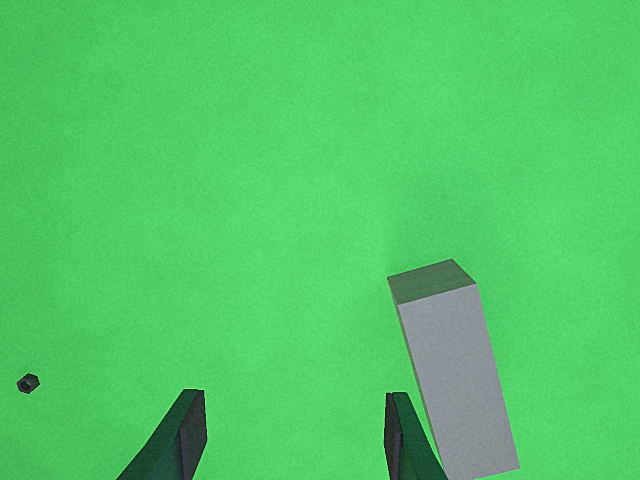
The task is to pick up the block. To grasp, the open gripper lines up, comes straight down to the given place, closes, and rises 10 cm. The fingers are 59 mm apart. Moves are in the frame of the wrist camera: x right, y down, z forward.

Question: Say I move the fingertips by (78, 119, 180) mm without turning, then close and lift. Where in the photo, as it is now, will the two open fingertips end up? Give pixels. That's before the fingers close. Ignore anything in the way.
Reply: (374, 477) and (453, 478)

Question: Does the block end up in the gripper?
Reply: No
